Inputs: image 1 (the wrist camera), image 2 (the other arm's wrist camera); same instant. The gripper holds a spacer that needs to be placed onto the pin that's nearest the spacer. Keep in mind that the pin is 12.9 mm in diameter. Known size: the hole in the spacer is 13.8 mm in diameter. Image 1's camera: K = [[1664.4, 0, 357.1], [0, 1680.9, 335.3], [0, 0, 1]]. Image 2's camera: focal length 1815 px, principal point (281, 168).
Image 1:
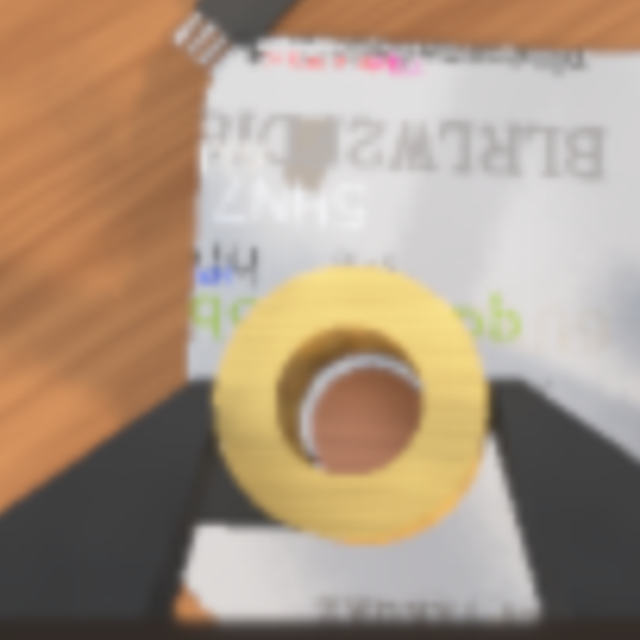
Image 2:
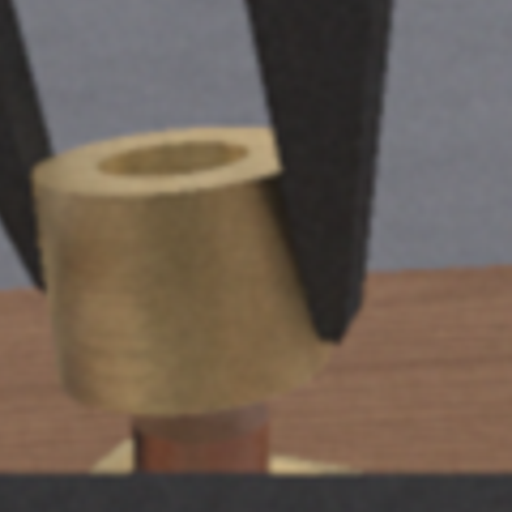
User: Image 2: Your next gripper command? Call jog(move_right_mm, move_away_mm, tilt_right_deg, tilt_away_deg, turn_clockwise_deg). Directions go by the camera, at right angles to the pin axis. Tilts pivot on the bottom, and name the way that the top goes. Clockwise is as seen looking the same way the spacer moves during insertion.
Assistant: jog(0.4, -0.2, 4, -3, 0)
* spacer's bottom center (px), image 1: (367, 422)
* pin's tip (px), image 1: (371, 426)
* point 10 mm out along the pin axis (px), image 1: (372, 417)
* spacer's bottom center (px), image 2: (194, 366)
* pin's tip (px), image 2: (200, 414)
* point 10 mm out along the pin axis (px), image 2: (197, 312)
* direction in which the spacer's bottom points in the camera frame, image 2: [0.09, 0.97, 0.23]
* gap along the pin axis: 5 mm
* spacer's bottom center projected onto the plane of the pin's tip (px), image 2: (195, 413)
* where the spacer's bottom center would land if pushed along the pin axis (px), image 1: (367, 426)

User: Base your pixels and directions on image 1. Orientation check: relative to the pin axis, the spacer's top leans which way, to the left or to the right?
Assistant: left

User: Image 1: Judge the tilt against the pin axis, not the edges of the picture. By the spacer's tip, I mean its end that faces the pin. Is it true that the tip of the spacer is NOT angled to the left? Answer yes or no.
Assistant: yes
